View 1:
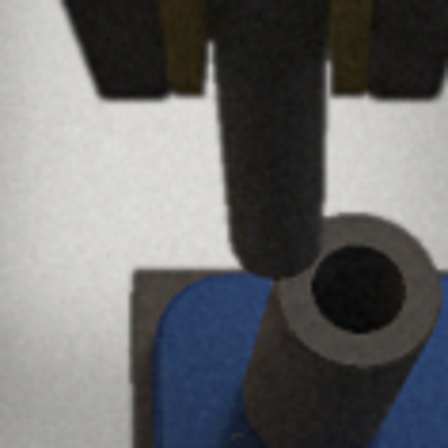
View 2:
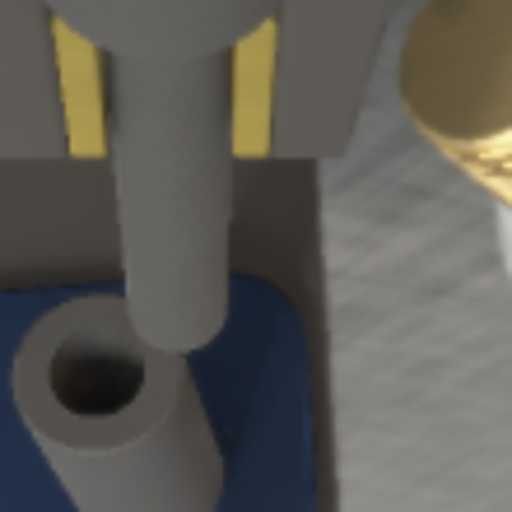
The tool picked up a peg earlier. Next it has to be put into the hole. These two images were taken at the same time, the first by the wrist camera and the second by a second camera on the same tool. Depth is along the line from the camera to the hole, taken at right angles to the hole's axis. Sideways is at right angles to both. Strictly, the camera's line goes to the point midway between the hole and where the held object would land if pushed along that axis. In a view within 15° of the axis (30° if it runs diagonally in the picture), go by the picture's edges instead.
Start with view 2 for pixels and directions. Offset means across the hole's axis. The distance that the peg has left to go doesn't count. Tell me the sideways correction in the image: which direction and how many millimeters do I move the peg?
Left, 8.3 mm

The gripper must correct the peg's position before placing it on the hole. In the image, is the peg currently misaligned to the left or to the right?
To the right

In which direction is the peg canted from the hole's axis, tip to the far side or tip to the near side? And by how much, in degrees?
3° to the far side

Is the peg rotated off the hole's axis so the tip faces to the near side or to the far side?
far side

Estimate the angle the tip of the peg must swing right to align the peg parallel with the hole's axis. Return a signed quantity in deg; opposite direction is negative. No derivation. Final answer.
6

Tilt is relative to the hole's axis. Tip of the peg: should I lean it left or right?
Right.

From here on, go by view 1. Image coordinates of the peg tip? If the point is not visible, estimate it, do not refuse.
(276, 235)

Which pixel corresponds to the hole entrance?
(358, 289)

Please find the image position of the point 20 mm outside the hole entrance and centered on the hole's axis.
(395, 200)

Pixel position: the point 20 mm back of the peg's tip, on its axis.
(272, 129)

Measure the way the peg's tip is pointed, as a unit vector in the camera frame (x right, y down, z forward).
[0.00, 0.35, 0.94]

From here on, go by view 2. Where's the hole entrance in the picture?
(96, 371)

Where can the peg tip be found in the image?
(177, 306)

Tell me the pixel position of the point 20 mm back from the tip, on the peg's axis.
(173, 199)

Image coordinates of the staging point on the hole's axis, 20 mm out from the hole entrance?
(53, 280)

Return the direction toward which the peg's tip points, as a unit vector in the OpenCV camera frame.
[0.00, 0.35, 0.94]

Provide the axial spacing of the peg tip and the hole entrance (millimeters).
12.7

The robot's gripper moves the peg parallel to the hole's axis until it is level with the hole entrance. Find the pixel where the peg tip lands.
(196, 362)

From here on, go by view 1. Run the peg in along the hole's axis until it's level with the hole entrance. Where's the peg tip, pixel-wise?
(261, 289)
